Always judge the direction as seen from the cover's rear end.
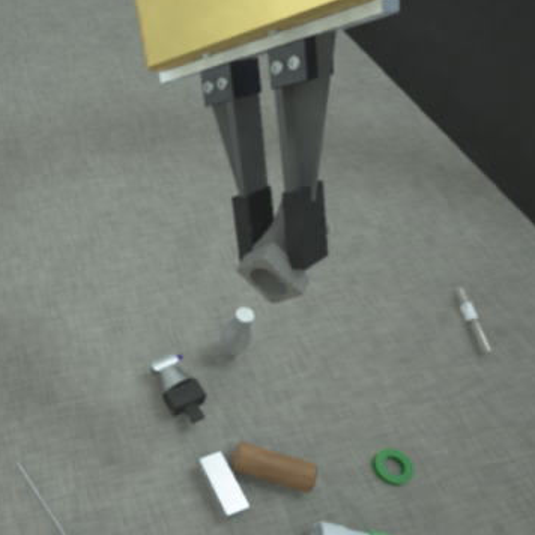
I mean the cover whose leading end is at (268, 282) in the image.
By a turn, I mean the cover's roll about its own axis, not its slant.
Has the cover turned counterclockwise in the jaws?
no

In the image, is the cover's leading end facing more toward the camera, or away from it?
toward

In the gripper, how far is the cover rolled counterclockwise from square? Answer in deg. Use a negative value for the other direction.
-24.2
